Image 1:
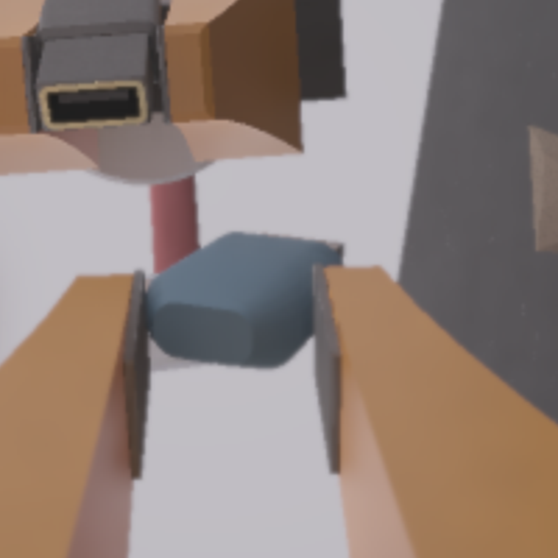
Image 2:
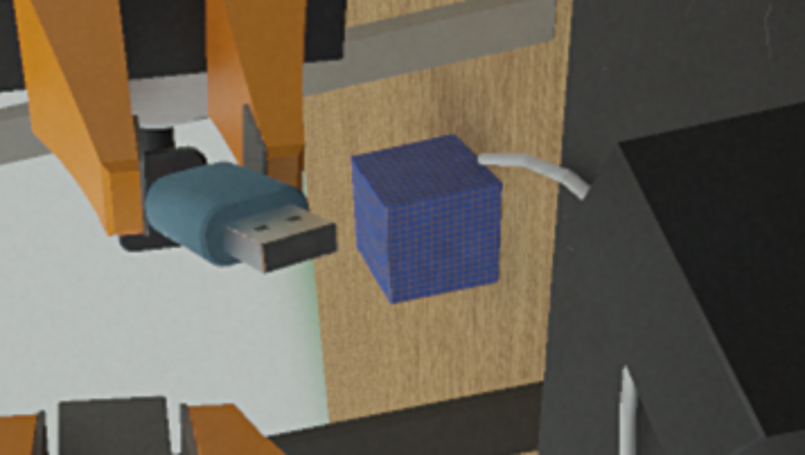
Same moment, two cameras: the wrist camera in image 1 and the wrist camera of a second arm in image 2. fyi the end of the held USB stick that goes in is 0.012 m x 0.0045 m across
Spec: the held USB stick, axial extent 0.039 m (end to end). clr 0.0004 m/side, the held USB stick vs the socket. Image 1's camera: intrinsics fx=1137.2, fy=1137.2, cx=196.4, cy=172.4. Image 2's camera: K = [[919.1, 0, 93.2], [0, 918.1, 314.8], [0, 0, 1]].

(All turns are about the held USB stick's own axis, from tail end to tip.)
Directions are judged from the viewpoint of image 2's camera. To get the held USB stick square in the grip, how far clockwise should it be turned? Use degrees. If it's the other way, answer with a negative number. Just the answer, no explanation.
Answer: 4.5
